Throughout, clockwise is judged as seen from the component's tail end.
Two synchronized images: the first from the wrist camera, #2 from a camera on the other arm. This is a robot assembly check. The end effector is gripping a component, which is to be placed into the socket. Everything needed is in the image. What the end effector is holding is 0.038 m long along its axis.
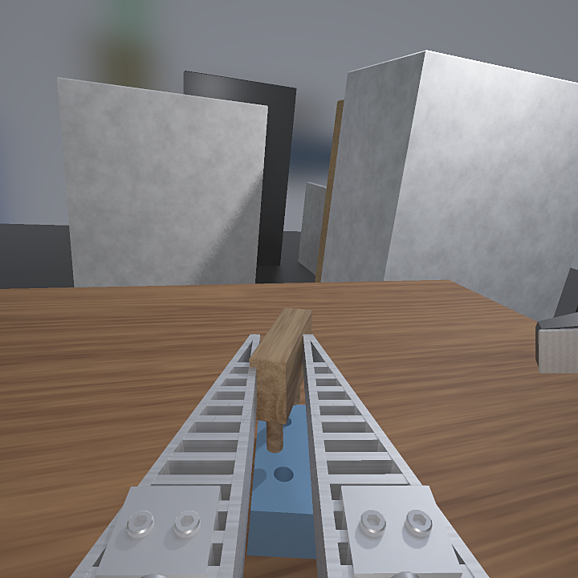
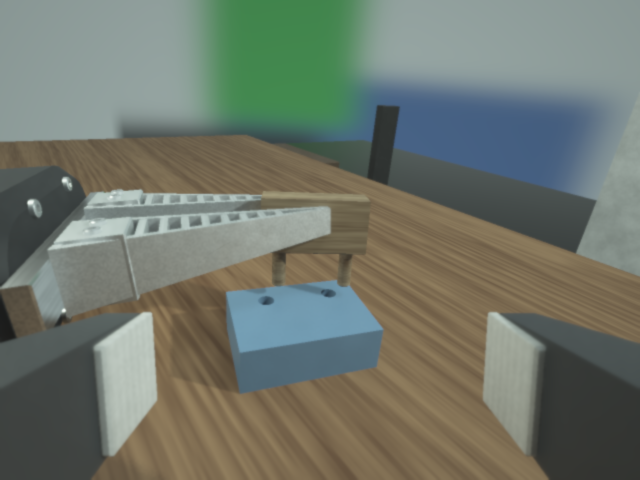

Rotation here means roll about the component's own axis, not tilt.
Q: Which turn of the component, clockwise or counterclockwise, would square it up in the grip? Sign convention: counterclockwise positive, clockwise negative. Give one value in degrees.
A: 14
